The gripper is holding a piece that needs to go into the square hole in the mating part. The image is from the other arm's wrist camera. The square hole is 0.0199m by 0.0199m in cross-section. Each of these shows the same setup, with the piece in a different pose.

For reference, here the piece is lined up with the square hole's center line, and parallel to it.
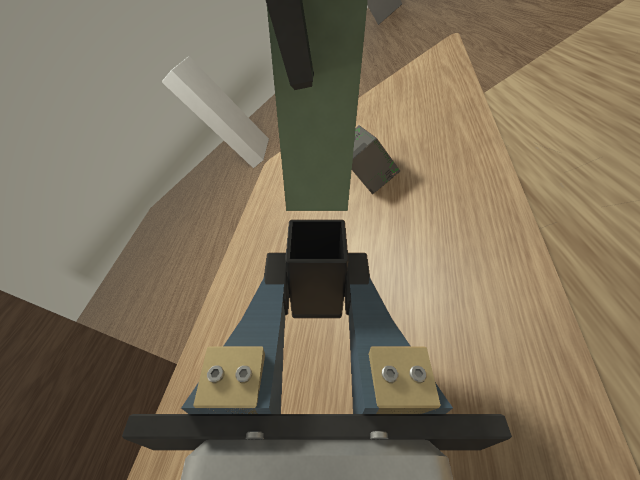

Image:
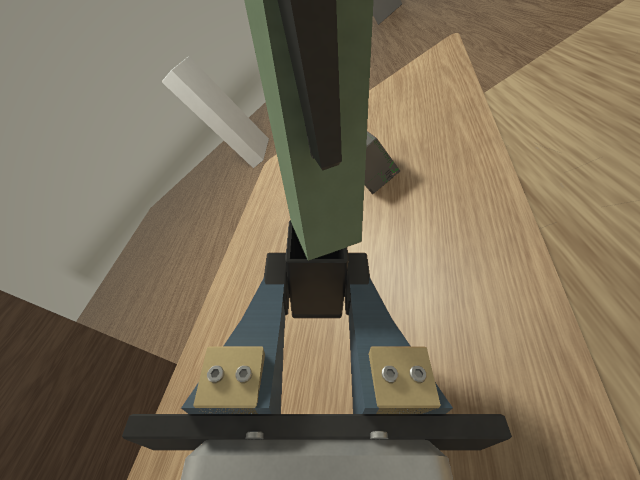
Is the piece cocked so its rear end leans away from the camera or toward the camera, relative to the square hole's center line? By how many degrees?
toward, 4.0°
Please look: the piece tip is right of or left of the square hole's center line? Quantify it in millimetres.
right, 2.9 mm
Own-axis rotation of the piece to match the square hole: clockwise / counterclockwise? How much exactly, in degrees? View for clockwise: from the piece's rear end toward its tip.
clockwise, 20.1°
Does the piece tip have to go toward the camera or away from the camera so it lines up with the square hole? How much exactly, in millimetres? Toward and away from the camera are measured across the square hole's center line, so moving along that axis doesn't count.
away, 5.6 mm
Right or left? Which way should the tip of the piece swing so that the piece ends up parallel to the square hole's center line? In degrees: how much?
left, 4.5°
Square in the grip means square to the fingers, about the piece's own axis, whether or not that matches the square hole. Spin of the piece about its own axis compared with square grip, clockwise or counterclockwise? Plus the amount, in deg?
clockwise, 0.2°
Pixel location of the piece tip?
(324, 231)
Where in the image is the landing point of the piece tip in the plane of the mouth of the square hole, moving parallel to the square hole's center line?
(324, 250)

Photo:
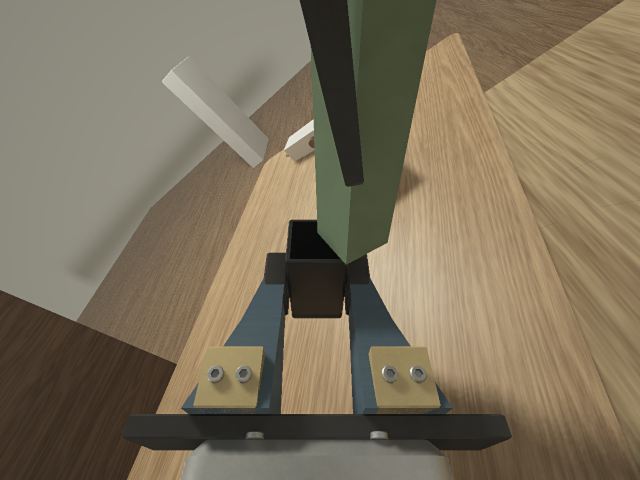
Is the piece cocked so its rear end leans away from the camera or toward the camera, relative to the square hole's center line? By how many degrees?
toward, 0.2°
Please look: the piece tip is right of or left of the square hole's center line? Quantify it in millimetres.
right, 13.4 mm
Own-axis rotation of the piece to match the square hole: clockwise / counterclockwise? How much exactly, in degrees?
clockwise, 31.8°
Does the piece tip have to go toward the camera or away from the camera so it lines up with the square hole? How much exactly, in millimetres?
toward, 1.3 mm
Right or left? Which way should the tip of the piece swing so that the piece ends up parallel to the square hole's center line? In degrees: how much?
left, 1.6°
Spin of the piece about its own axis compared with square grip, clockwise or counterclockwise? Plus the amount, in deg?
counterclockwise, 31.8°
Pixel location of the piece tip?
(351, 237)
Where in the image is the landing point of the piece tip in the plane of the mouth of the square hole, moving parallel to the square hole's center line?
(351, 238)

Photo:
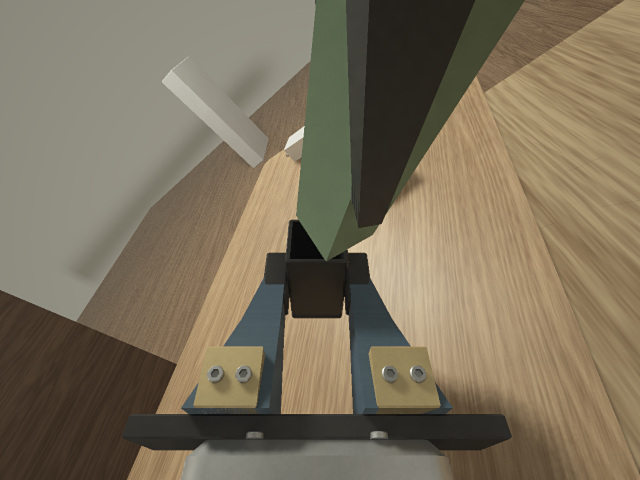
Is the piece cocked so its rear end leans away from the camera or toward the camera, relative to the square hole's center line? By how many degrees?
toward, 19.4°
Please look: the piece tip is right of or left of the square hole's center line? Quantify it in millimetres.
right, 6.2 mm
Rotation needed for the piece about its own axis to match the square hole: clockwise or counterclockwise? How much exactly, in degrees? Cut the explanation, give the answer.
clockwise, 33.1°
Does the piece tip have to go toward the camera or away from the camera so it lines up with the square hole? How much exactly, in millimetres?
away, 5.8 mm
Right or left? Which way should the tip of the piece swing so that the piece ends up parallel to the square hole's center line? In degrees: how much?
right, 6.7°
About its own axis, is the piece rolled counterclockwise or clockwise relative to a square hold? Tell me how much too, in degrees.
counterclockwise, 22.7°
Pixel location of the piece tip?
(334, 225)
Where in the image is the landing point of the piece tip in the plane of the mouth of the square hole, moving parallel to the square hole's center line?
(332, 250)

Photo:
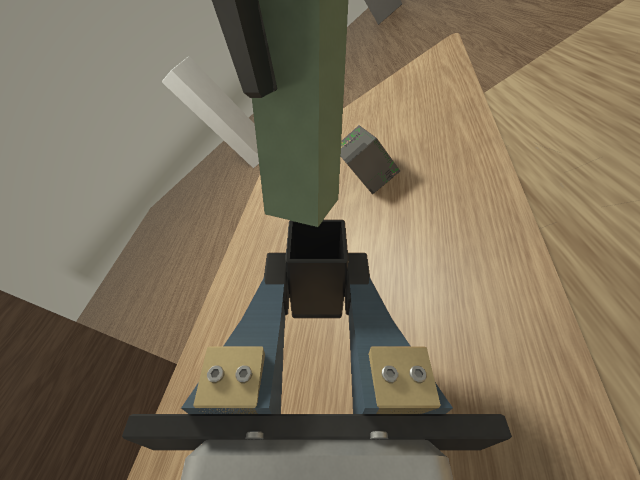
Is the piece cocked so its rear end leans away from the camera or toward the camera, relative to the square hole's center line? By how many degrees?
away, 10.5°
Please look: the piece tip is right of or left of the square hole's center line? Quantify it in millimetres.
left, 4.9 mm
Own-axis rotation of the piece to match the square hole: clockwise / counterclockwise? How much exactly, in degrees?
counterclockwise, 22.7°
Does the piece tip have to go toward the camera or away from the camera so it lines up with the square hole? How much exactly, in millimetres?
away, 0.5 mm
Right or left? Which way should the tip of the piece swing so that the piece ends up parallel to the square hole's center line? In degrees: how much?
right, 0.5°
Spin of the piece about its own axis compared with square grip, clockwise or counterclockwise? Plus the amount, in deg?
counterclockwise, 5.2°
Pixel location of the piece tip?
(302, 206)
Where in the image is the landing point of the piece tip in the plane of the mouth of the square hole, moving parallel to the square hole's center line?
(304, 240)

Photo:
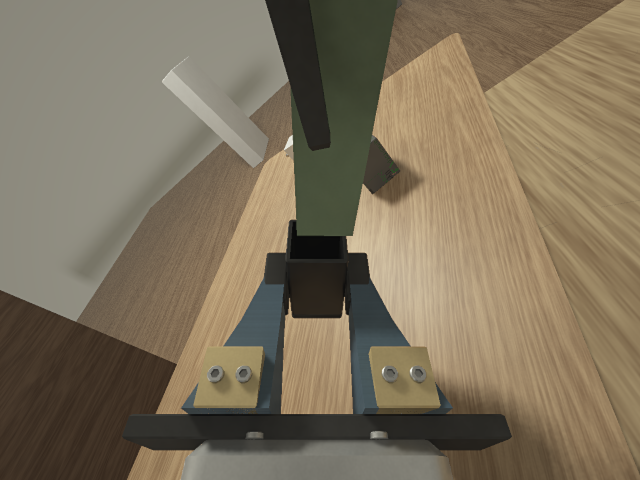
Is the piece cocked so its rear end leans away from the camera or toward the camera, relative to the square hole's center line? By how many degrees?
toward, 6.6°
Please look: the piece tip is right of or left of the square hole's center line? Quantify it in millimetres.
right, 2.7 mm
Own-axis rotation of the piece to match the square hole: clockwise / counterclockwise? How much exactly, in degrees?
0.0°
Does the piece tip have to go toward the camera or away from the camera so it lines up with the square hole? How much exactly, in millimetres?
toward, 1.3 mm
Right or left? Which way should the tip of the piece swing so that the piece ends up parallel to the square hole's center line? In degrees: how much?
right, 1.5°
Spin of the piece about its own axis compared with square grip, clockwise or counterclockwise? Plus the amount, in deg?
counterclockwise, 0.3°
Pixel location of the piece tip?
(324, 214)
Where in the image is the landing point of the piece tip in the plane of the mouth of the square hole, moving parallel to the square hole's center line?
(324, 236)

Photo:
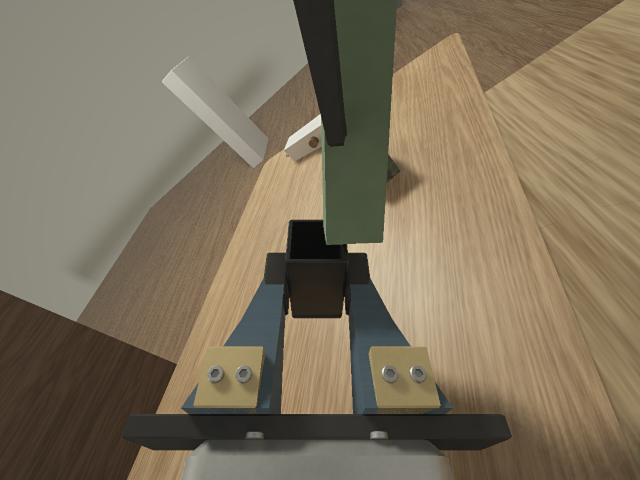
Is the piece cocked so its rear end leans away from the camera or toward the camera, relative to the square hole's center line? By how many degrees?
away, 23.7°
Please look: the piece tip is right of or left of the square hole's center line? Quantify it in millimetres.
right, 12.7 mm
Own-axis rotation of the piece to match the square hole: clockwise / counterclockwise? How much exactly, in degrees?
clockwise, 2.3°
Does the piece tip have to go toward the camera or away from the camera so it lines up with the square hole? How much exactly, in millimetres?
away, 1.9 mm
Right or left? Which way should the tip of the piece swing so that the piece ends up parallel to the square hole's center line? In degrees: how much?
left, 3.4°
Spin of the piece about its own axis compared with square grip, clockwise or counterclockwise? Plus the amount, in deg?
counterclockwise, 13.1°
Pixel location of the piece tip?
(350, 233)
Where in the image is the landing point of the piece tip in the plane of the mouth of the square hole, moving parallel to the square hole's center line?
(349, 244)
